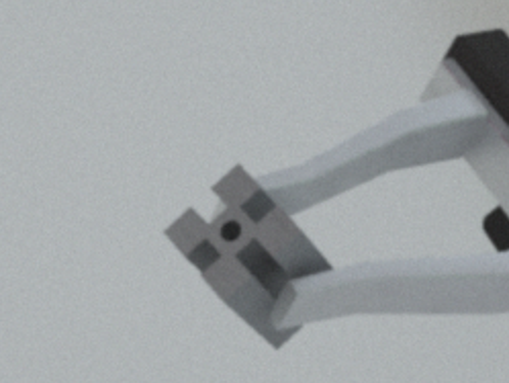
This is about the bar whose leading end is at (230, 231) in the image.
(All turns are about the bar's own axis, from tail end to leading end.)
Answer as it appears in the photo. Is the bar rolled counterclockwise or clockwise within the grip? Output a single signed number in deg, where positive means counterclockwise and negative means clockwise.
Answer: 9
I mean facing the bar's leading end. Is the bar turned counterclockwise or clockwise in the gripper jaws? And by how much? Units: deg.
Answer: Counterclockwise, 9°
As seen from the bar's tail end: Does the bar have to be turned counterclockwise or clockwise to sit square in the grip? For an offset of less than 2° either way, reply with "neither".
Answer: Counterclockwise
